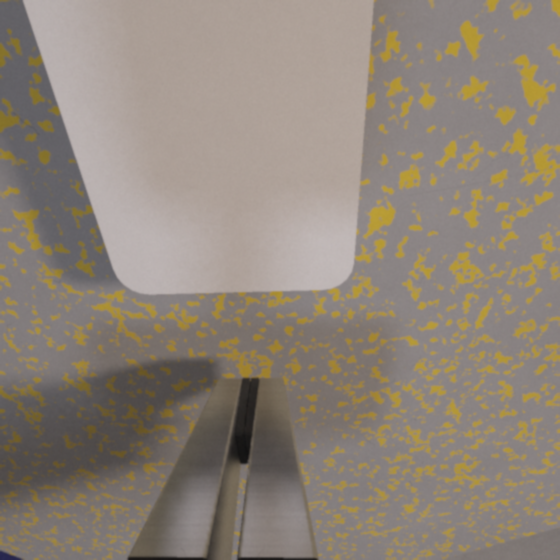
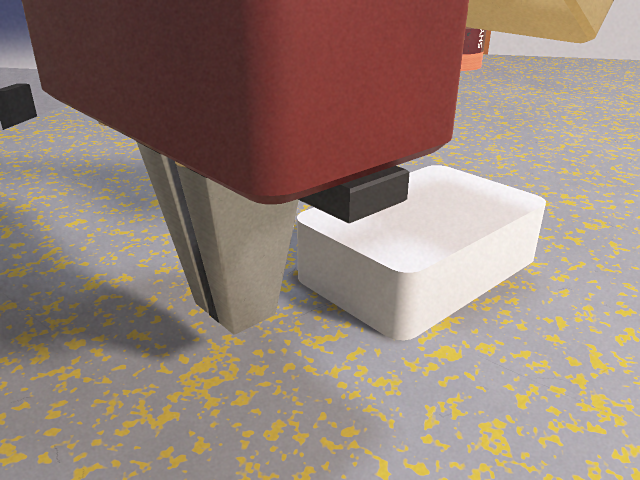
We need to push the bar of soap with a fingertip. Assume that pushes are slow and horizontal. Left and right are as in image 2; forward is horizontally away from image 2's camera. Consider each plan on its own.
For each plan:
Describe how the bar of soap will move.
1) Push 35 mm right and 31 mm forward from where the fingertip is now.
It slides along with almost no turn.
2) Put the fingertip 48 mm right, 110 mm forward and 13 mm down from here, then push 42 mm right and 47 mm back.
It slides, and turns clockwise by about 50° (seen from above).
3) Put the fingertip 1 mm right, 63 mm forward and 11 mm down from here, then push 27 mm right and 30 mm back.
It slides, and turns counterclockwise by about 30° (seen from above).
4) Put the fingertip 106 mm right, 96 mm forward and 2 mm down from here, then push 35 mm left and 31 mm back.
It slides along with almost no turn.
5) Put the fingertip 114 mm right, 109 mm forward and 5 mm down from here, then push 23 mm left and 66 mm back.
It slides, and turns clockwise by about 25° (seen from above).
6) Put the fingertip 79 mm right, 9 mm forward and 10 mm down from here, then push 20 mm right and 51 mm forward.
It slides, and turns counterclockwise by about 15° (seen from above).
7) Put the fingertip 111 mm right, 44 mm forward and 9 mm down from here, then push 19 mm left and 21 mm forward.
It slides, and turns counterclockwise by about 20° (seen from above).
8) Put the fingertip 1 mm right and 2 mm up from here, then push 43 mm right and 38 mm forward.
It slides along with almost no turn.
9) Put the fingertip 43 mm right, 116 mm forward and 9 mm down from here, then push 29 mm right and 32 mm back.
It slides, and turns clockwise by about 20° (seen from above).
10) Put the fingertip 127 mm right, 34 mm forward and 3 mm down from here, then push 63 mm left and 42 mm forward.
It slides, and turns counterclockwise by about 45° (seen from above).
